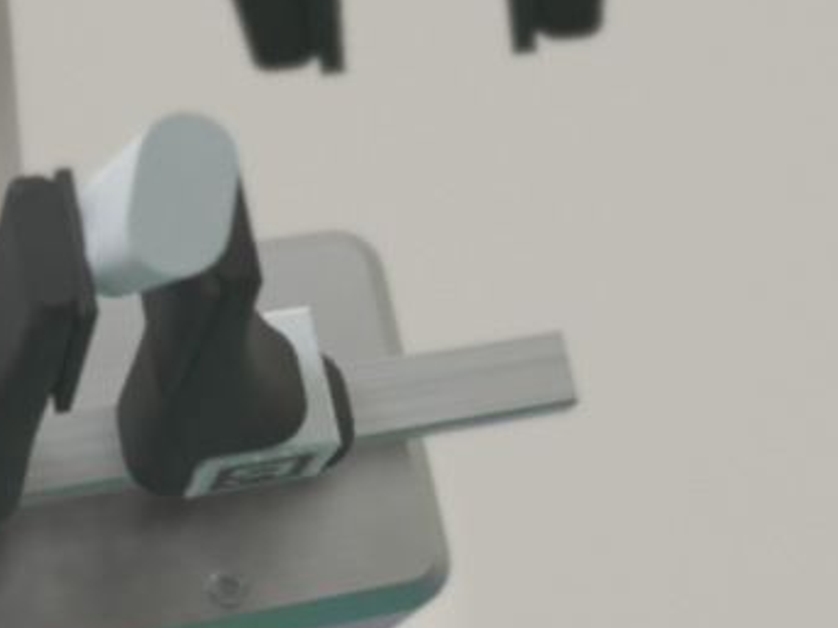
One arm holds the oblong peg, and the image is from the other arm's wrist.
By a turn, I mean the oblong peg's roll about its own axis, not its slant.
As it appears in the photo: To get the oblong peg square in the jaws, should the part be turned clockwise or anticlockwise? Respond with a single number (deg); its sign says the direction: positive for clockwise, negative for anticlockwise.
-18

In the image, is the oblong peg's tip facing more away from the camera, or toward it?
toward

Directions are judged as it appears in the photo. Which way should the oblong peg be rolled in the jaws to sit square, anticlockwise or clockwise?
anticlockwise
